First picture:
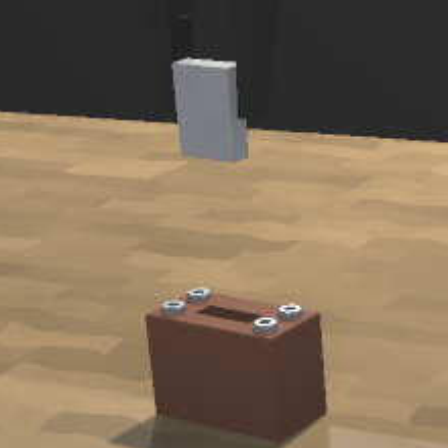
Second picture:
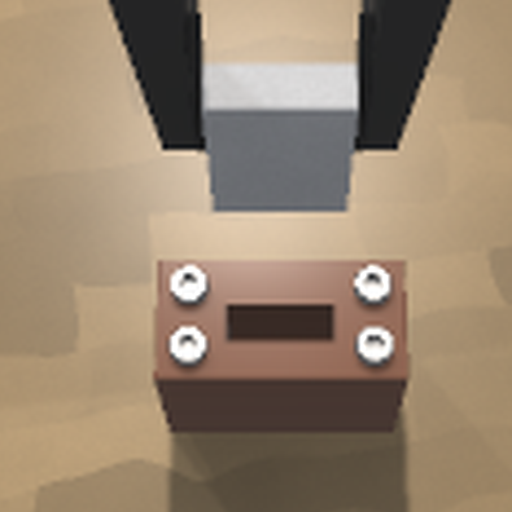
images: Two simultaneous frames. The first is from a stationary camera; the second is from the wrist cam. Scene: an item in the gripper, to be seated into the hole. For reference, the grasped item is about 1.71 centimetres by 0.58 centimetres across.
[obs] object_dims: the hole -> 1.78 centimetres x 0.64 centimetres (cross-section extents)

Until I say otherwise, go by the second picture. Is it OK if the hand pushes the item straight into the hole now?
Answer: Yes. It's lined up and straight, so slide it straight in.
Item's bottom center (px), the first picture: [214, 156]
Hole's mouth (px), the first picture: [229, 314]
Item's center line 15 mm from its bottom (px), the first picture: [209, 96]
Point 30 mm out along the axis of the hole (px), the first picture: [219, 202]
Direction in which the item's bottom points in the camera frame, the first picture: [0.07, 0.90, 0.42]
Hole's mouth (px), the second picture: [280, 322]
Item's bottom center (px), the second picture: [280, 193]
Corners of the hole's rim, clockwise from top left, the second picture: [226, 304], [334, 304], [335, 341], [225, 341]
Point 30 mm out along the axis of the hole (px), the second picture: [280, 236]
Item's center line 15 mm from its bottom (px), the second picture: [280, 127]
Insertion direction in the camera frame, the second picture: [0.00, 0.30, 0.95]
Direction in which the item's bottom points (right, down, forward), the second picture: [0.00, 0.30, 0.95]
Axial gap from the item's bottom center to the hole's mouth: 42 mm
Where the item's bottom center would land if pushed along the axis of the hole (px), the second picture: [280, 322]
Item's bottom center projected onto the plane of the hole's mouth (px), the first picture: [229, 314]
